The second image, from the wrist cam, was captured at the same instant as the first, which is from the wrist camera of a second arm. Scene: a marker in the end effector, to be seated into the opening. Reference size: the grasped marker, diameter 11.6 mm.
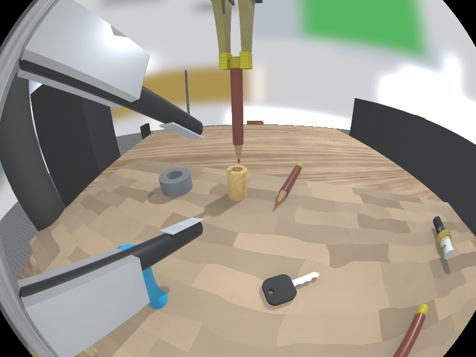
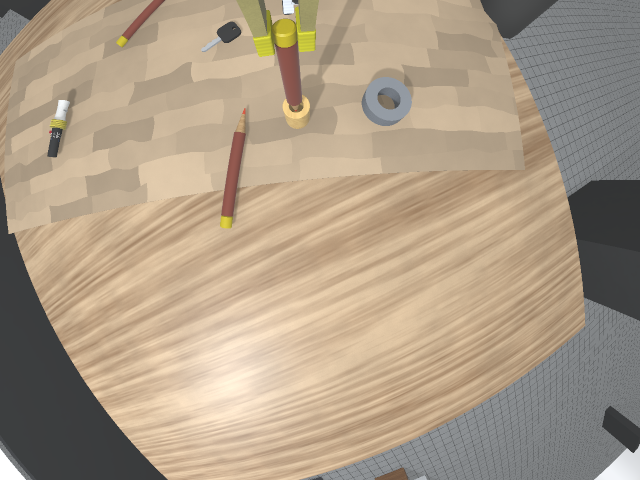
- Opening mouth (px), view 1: (237, 169)
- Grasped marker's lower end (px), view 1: (238, 163)
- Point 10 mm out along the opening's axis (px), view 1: (236, 160)
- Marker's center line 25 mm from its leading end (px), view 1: (238, 143)
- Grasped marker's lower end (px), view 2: (296, 110)
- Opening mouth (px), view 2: (296, 105)
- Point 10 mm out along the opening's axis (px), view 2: (295, 101)
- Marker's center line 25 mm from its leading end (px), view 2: (294, 98)
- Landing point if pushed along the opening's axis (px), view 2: (296, 112)
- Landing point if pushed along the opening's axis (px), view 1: (238, 166)

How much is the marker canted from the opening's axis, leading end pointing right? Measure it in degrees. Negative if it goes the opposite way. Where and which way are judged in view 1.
1

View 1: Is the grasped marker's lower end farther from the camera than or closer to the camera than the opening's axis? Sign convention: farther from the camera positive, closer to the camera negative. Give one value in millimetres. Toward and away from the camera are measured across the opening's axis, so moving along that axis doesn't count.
5.5

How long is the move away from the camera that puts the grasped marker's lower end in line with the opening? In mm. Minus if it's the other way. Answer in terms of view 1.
-5.5

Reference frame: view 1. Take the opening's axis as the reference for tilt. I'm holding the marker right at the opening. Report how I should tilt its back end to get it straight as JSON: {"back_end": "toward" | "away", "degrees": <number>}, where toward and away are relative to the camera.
{"back_end": "away", "degrees": 4}

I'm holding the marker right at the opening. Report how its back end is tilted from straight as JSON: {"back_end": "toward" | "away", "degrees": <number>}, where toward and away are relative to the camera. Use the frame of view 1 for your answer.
{"back_end": "toward", "degrees": 4}

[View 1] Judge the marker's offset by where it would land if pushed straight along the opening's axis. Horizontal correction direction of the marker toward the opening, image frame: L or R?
L

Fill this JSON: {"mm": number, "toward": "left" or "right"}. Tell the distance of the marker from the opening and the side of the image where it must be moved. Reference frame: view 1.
{"mm": 2.0, "toward": "left"}
